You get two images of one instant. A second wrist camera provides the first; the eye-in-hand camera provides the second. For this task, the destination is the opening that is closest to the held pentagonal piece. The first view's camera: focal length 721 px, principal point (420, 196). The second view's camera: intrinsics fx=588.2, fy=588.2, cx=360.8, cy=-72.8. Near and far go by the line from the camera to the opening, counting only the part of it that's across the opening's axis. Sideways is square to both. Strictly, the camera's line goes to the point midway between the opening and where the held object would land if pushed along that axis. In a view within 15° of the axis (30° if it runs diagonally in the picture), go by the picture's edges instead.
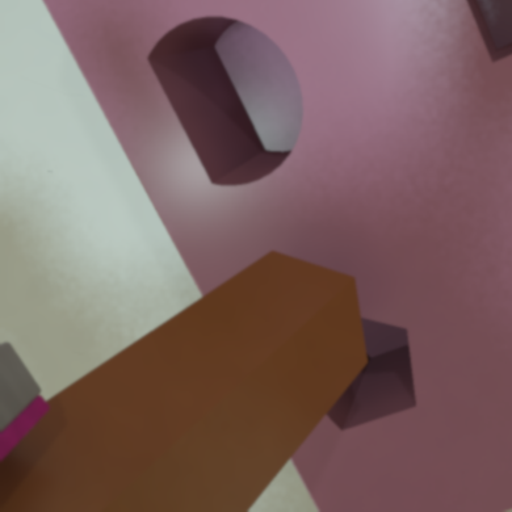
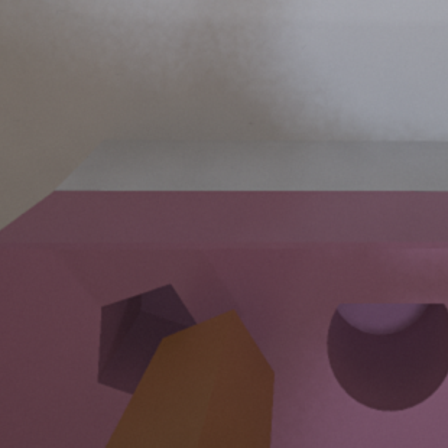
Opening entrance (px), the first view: (354, 370)
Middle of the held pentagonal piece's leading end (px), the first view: (305, 318)
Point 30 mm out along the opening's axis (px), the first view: (311, 470)
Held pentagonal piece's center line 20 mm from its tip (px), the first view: (241, 376)
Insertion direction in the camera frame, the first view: [0.13, -0.27, 0.95]
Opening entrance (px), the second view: (149, 344)
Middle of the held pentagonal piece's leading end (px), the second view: (211, 377)
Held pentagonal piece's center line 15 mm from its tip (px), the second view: (201, 414)
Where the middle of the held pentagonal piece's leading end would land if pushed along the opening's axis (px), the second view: (221, 347)
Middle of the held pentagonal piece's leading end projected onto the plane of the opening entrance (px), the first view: (320, 294)

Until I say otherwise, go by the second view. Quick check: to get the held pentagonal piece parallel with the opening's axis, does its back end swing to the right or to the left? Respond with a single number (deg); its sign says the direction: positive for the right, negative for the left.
0

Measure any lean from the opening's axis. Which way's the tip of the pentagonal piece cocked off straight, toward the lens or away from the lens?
Away
